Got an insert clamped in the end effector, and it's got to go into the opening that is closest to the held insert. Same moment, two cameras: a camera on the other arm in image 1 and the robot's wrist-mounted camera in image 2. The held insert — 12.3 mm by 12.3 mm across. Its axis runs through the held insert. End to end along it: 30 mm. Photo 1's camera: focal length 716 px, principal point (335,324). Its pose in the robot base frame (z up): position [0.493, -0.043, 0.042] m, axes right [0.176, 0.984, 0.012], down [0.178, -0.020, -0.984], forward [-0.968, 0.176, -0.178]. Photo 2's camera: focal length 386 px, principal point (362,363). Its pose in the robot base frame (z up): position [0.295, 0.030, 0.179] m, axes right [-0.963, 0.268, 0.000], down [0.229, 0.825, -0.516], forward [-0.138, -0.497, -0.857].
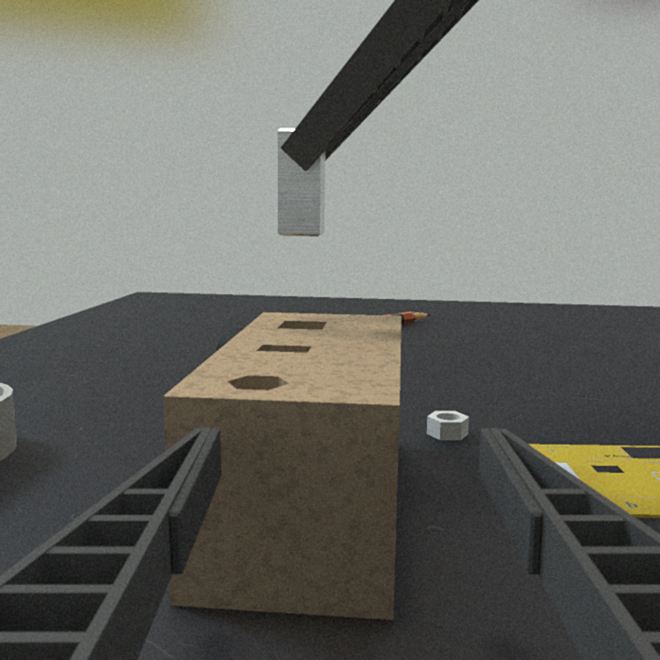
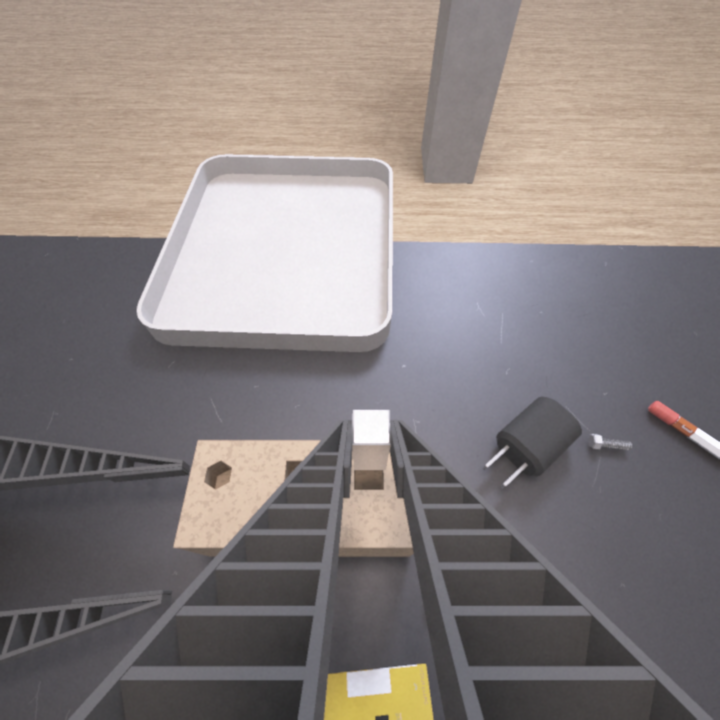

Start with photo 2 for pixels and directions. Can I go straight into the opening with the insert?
Yes. It's lined up and straight, so push it straight in.

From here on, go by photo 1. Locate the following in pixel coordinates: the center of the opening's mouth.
(302,325)

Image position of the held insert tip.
(301,235)

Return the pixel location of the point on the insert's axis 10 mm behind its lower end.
(301,201)

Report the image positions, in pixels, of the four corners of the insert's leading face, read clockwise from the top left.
(280,235), (286,233), (322,234), (317,236)

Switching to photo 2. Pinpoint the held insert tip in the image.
(369,455)

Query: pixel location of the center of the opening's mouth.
(368,474)

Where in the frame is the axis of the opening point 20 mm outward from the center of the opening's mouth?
(369,461)

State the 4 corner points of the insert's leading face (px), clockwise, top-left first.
(356,441), (383,441), (384,468), (355,468)

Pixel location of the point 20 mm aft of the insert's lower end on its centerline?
(370,437)

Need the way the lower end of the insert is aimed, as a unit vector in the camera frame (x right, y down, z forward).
[0.00, 0.52, 0.86]

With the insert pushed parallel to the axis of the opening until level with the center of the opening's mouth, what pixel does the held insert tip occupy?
(368,473)

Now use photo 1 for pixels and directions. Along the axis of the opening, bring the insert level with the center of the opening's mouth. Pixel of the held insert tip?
(301,324)

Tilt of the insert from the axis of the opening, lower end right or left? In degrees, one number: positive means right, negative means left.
0.0
